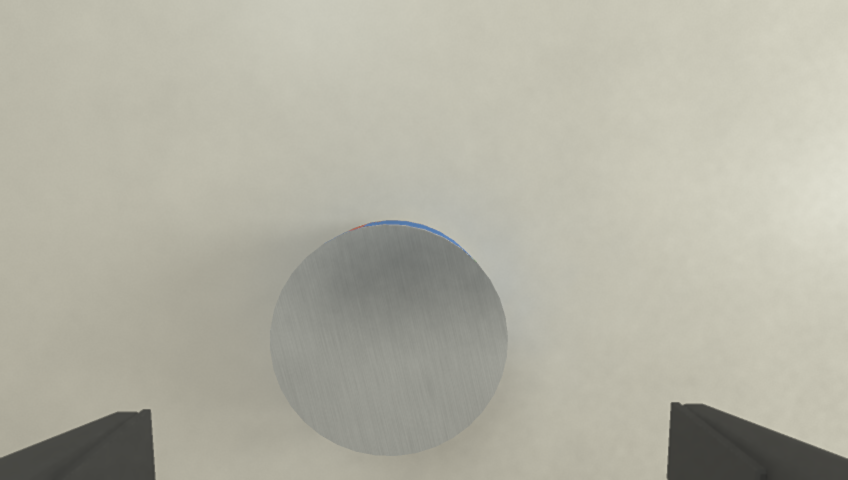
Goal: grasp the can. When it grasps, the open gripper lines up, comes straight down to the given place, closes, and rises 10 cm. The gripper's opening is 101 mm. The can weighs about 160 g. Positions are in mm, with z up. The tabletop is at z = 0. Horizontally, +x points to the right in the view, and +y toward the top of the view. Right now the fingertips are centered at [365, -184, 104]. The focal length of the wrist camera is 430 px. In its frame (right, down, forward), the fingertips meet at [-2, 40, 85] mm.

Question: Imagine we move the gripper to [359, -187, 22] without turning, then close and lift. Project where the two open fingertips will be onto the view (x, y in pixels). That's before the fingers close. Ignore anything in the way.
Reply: [266, 332] and [527, 329]

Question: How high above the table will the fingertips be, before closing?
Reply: 22 mm

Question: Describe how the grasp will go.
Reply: It's held firmly, and lifts cleanly.

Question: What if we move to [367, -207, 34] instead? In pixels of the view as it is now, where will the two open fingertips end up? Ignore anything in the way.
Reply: [278, 396] and [556, 392]

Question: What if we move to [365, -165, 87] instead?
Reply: [194, 325] and [629, 321]

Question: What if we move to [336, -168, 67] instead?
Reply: [123, 316] and [488, 313]

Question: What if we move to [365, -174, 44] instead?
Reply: [261, 313] and [564, 311]

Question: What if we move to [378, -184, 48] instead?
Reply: [298, 347] and [606, 344]

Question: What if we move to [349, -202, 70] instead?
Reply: [173, 439] and [537, 434]
